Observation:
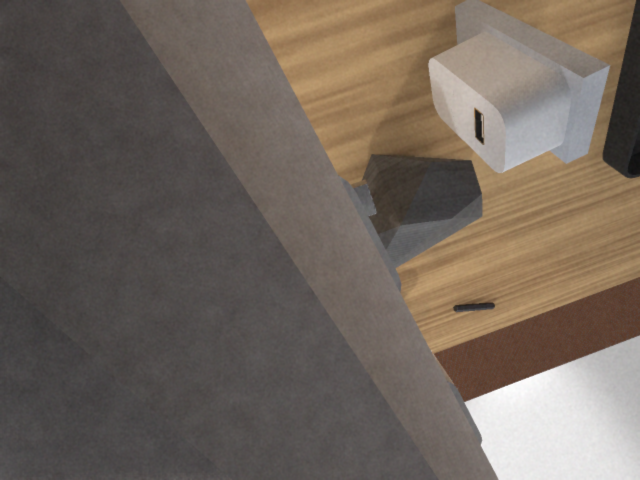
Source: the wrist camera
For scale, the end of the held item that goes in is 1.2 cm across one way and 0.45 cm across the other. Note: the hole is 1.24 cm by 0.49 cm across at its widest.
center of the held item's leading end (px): (371, 196)
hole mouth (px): (479, 126)
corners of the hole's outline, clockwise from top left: (474, 108), (483, 115), (483, 144), (475, 137)
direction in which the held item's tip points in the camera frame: [0.93, -0.30, -0.20]
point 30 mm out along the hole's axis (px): (399, 165)
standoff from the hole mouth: 43.2 mm
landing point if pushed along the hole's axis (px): (486, 141)

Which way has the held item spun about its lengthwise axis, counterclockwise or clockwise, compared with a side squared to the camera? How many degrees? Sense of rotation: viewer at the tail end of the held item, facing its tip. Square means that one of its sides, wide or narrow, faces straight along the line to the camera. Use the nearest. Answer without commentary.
clockwise, 23 deg

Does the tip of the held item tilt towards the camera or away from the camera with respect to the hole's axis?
towards

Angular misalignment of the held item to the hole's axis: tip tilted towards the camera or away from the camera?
towards

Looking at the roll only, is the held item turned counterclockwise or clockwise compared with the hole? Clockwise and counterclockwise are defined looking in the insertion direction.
counterclockwise

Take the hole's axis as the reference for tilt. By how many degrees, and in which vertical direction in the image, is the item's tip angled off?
7° down

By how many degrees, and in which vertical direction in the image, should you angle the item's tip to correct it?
7° up
